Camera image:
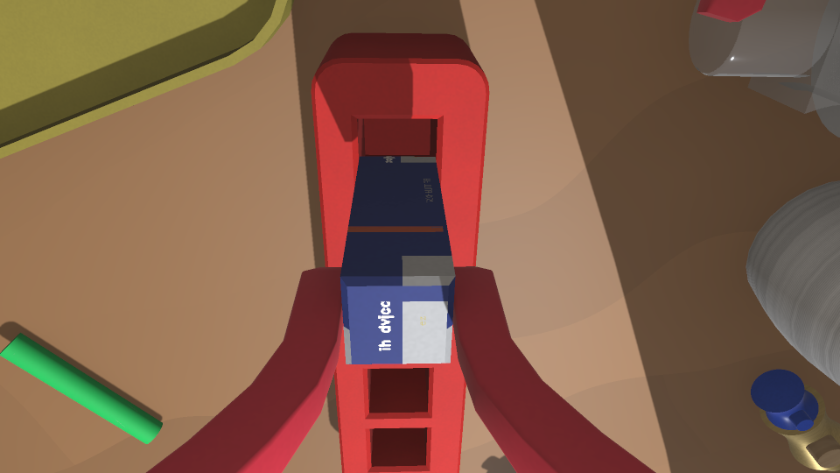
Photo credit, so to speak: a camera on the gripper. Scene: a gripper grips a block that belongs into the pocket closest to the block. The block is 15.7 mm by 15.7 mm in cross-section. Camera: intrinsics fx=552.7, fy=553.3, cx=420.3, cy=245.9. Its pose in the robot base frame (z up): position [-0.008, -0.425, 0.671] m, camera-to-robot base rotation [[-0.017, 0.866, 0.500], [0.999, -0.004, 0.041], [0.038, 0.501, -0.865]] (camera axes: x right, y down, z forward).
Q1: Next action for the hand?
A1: It's lined up and straight, so guide it straight in.
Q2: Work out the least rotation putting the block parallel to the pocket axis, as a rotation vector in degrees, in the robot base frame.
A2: [0, 0, 0]
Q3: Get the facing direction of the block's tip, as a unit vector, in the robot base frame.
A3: [0.00, 0.00, -1.00]
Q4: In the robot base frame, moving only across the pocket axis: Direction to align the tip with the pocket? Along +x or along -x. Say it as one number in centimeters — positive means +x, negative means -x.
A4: 0.00
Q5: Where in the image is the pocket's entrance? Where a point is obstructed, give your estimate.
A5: [397, 158]
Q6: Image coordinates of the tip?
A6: [397, 189]
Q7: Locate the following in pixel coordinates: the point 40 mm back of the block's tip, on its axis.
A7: [398, 296]
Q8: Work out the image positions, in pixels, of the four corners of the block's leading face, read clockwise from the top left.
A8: [364, 159], [430, 159], [428, 217], [366, 218]
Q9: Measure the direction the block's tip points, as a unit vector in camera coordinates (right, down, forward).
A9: [-0.04, -0.50, 0.86]
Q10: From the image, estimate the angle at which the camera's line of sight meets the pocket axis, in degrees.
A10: 21 deg
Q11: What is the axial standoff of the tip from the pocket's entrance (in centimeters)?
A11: 1.82 cm
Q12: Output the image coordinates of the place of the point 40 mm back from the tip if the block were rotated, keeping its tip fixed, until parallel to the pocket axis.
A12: [398, 296]
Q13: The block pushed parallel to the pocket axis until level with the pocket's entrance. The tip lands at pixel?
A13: [397, 158]
